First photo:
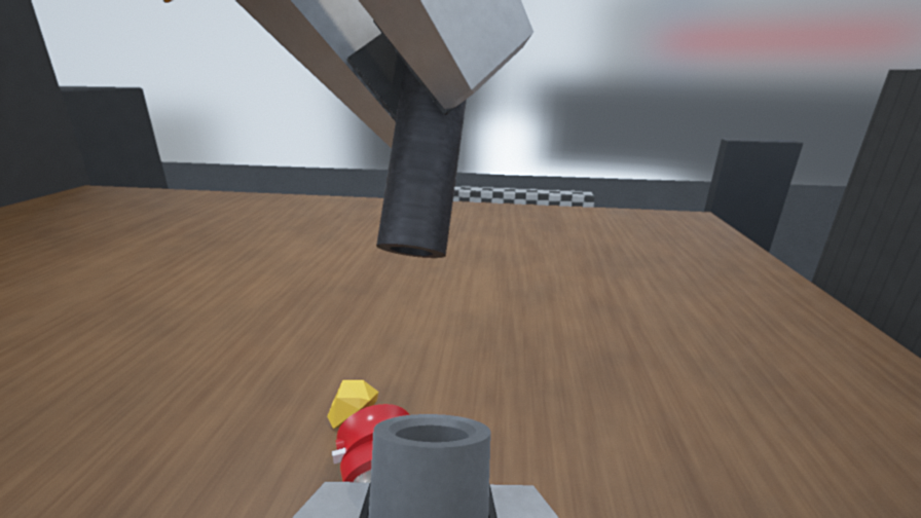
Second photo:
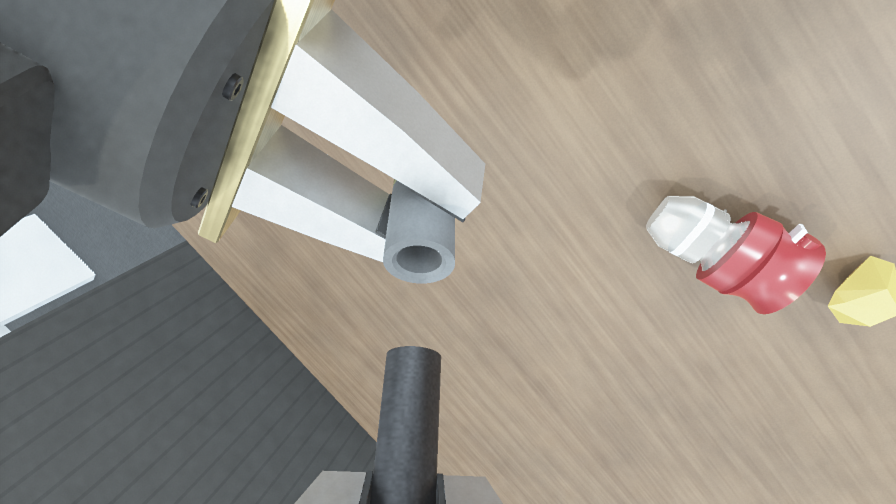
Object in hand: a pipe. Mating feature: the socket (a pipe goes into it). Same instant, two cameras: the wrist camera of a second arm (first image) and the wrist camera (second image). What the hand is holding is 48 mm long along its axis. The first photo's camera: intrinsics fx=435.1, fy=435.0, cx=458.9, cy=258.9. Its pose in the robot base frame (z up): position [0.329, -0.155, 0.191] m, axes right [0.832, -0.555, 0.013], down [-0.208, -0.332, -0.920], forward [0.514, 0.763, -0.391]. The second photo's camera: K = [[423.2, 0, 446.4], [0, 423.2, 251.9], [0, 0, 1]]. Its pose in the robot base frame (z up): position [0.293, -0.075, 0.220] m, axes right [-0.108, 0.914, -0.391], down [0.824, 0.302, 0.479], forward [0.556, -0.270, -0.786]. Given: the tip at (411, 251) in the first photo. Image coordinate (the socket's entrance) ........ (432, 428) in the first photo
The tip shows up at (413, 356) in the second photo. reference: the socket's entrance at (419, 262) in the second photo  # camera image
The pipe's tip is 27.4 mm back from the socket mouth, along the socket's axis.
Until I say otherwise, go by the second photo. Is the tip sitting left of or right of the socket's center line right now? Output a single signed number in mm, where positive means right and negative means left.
0
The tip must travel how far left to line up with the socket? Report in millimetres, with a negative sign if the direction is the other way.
0
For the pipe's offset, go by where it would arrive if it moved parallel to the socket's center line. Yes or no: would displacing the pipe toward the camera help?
No
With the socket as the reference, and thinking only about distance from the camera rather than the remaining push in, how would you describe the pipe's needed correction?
Further from the camera
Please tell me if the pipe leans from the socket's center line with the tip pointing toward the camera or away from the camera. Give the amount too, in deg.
toward, 6°
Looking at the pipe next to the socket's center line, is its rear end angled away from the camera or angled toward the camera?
away
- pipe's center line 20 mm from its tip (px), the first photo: (428, 132)
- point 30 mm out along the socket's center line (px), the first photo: (440, 238)
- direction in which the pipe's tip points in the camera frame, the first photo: [-0.12, 0.98, -0.15]
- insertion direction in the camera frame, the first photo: [-0.04, 0.99, -0.11]
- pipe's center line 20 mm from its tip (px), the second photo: (405, 467)
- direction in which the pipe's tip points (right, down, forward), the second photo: [0.03, -0.83, 0.55]
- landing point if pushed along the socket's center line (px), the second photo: (421, 250)
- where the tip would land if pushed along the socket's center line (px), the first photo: (402, 431)
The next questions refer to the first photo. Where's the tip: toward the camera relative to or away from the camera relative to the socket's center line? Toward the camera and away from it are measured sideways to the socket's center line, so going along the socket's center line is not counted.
toward
